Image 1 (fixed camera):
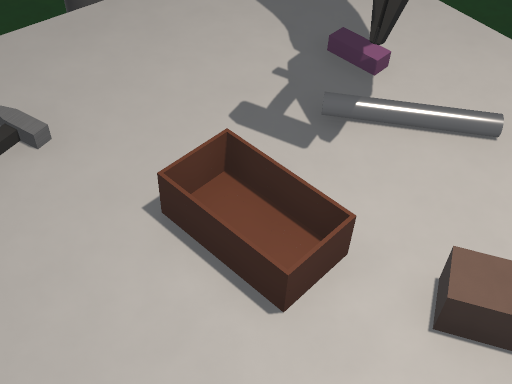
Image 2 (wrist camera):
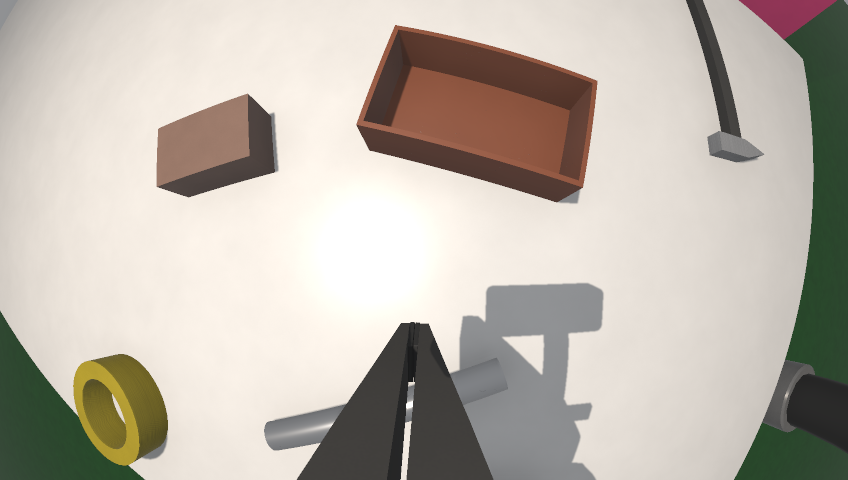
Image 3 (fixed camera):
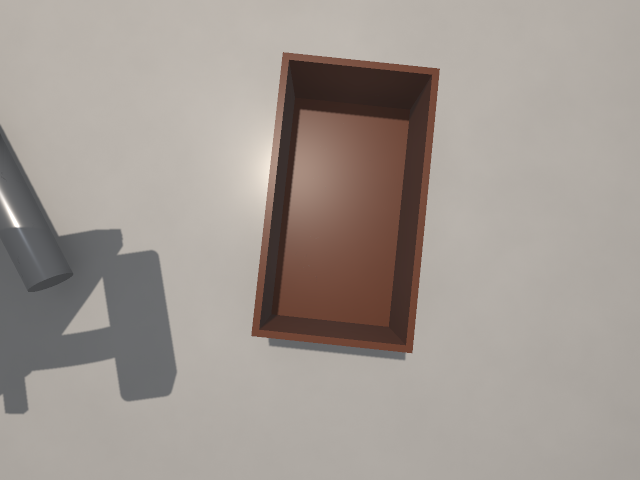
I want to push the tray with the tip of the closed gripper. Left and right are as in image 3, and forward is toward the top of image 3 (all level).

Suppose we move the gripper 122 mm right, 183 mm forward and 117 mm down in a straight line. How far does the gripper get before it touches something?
About 199 mm
